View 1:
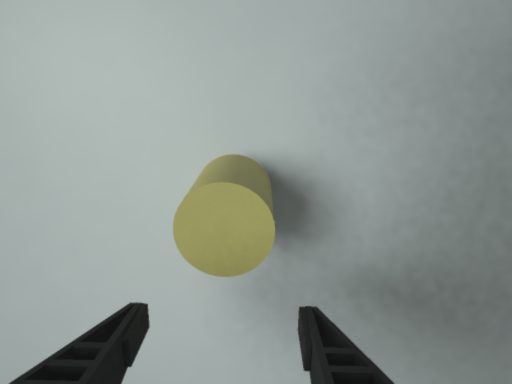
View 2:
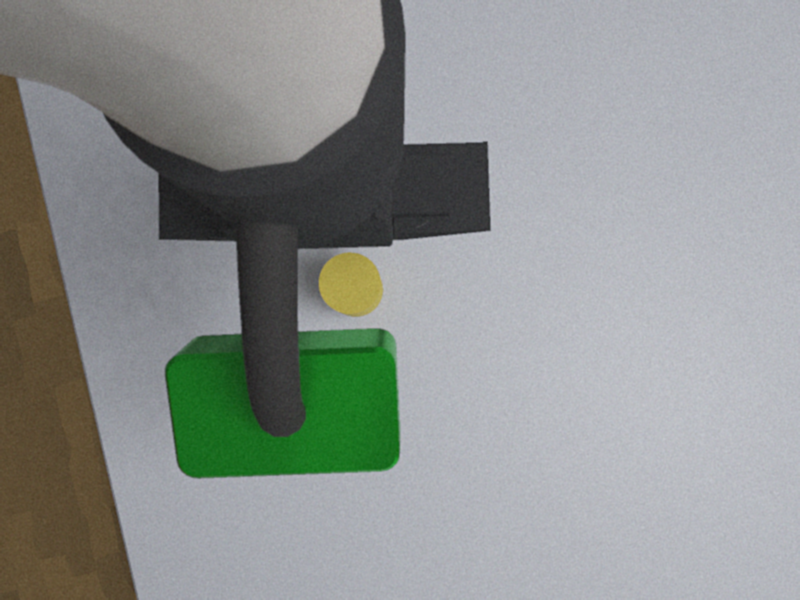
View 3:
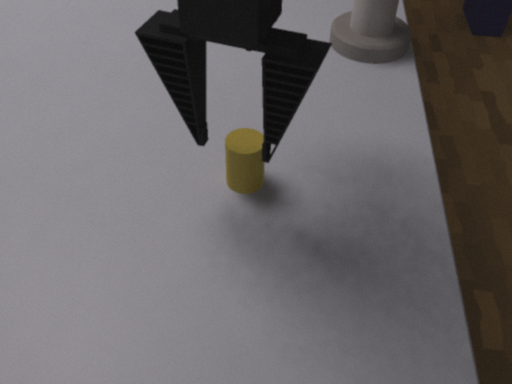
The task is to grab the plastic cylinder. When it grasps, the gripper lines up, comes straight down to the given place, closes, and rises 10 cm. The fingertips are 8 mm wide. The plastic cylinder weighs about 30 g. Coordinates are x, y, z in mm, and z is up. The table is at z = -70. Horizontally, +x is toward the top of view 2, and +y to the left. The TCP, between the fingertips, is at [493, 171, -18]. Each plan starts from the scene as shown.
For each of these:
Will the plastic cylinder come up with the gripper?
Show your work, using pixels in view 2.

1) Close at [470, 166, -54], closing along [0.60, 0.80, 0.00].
Open fingertips: [328, 261] and [394, 309]
Their height above the table: 16 mm
Way in: clear.
The fingers overlap it by 27 mm from their tips.
Width at the pads: 31 mm
Once gripped, the pads press on it head-on.
Weight: about 30 g
Center of mass: [353, 286], 3 mm horizontally from the middle of where it's gripped
The pads can hold that.
Answer: Yes

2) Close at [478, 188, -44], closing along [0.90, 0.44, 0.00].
Open fingertips: [301, 231] and [337, 307]
Their height above the table: 26 mm
Way in: a finger hits the plastic cylinder at [333, 309].
Answer: No

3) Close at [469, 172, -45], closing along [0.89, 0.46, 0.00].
Open fingertips: [328, 249] and [367, 324]
Their height above the table: 25 mm
Way in: clear.
The fingers overlap it by 18 mm from their tips.
Width at the pads: 30 mm
Once gripped, the pads press on it head-on.
Weight: about 30 g
Center of mass: [353, 286], 2 mm horizontally from the middle of where it's gripped
The pads can hold that.
Answer: Yes

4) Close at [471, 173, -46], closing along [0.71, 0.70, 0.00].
Open fingertips: [318, 252] and [376, 312]
Their height above the table: 24 mm
Way in: clear.
The fingers overlap it by 19 mm from their tips.
Width at the pads: 31 mm
Once gripped, the pads press on it head-on.
Weight: about 30 g
Center of mass: [353, 286], 1 mm horizontally from the middle of where it's gripped
The pads can hold that.
Answer: Yes

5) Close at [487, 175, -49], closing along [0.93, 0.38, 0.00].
Open fingertips: [327, 214] and [358, 291]
Their height above the table: 21 mm
Way in: a finger hits the plastic cylinder at [349, 291].
Answer: No

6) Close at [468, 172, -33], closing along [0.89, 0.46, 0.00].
Open fingertips: [327, 246] and [367, 323]
Their height above the table: 37 mm
Way in: clear.
The fingers overlap it by 6 mm from their tips.
Width at the pads: 30 mm
Once gripped, the pads press on it head-on.
Weight: about 30 g
Center of mass: [353, 286], 2 mm horizontally from the middle of where it's gripped
The pads can hold that.
Answer: Yes

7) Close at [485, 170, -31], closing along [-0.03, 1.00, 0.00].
Open fingertips: [305, 253] and [393, 251]
Their height above the table: 39 mm
Way in: clear.
The fingers overlap it by 4 mm from their tips.
They meet a corner or a slope.
That's too steep for friction to hold.
Answer: No

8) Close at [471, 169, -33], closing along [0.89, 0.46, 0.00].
Open fingertips: [331, 241] and [371, 318]
Their height above the table: 37 mm
Way in: clear.
The fingers overlap it by 6 mm from their tips.
Width at the pads: 31 mm
Once gripped, the pads press on it head-on.
Weight: about 30 g
Center of mass: [353, 286], 1 mm horizontally from the middle of where it's gripped
The pads can hold that.
Answer: Yes
